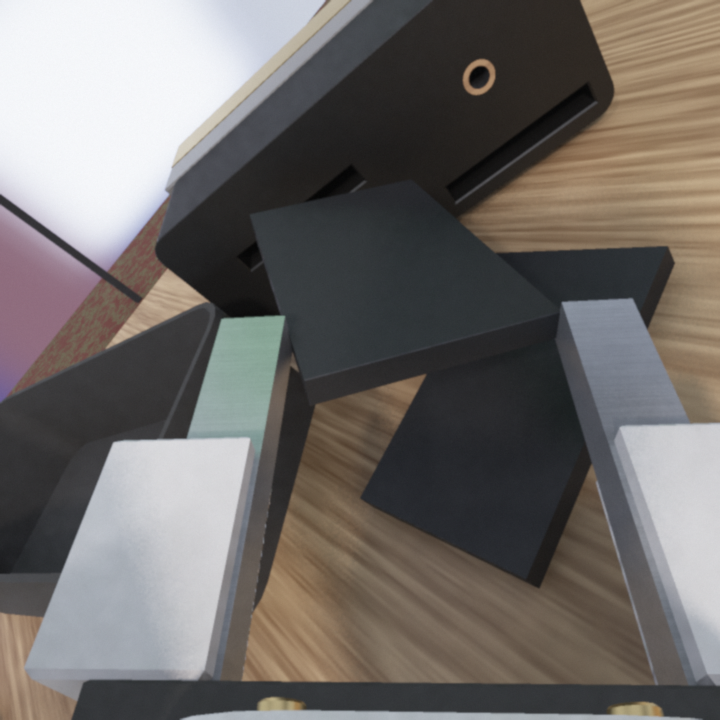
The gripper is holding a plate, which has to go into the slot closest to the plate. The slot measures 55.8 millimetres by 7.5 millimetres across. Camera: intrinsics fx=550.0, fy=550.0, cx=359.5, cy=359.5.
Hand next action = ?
Tilt the plate's rear end 10° left and 6° farther from the camera, pivoting on its tip. Turn it 32° counterclockwise, as seen from its rear end. Move the plate 13 mm left and 12 mm farther from the camera. Then guide it straight in.
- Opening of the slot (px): [298, 220]
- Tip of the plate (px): [333, 206]
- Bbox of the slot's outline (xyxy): [236, 165, 364, 270]
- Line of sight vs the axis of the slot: 28°
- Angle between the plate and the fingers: 21°
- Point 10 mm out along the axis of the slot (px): [299, 234]
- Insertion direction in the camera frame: [-0.12, -0.66, 0.74]
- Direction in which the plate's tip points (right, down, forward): [-0.27, -0.56, 0.78]
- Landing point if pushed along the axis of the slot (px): [330, 186]
